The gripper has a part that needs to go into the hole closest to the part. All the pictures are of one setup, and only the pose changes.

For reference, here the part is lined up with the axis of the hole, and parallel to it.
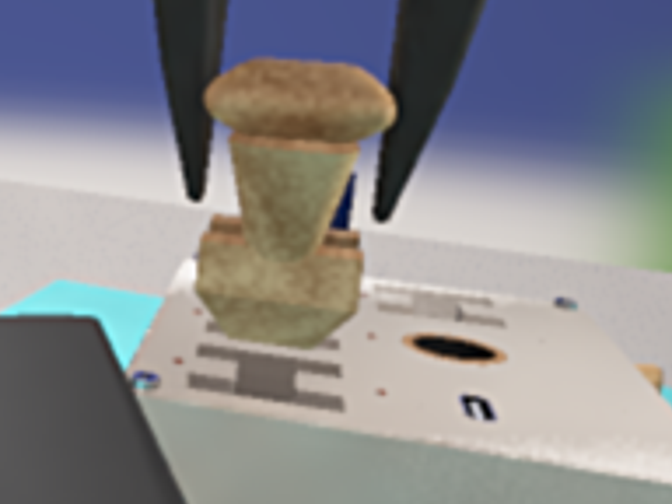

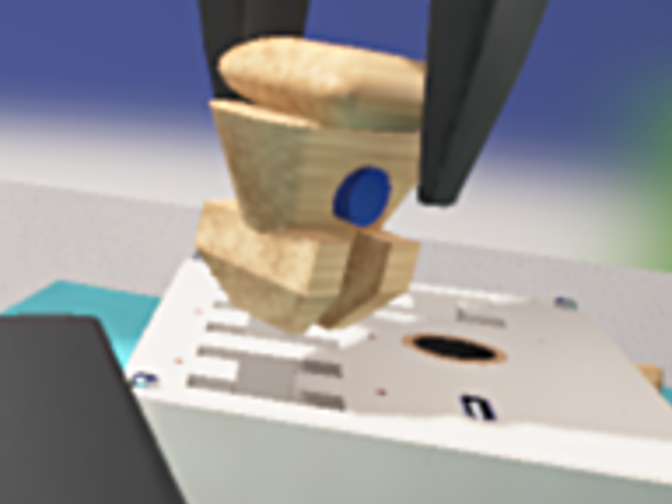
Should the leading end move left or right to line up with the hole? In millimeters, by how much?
2.9 mm left
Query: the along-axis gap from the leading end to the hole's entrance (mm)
12.9

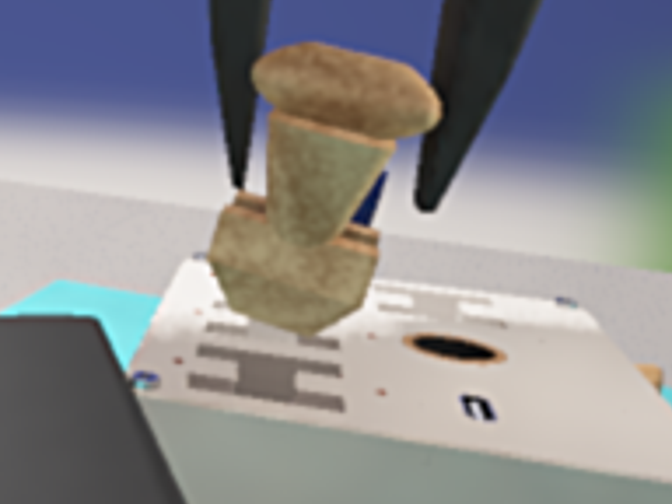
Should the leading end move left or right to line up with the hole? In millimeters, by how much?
0.1 mm left
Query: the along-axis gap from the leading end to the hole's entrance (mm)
12.7

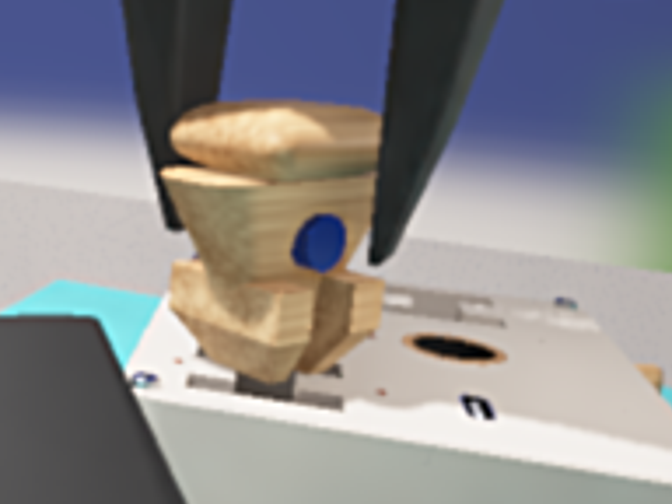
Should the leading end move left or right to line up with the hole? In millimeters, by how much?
0.2 mm left
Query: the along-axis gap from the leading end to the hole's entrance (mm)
0.5
